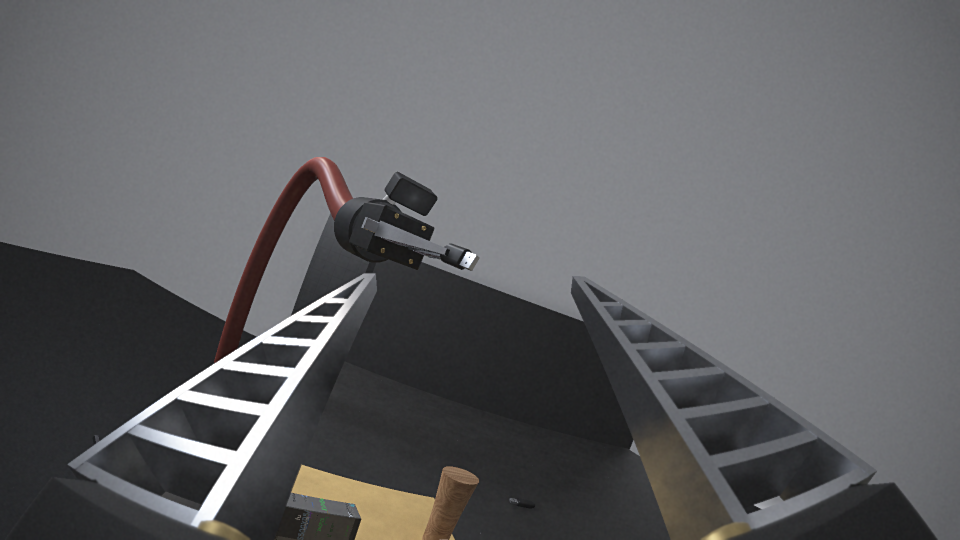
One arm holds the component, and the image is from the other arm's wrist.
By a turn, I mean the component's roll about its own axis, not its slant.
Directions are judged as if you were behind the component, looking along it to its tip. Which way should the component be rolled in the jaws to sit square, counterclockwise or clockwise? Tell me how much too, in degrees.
10.8° clockwise

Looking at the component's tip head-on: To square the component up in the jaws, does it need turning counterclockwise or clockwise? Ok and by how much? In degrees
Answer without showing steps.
10.8° counterclockwise
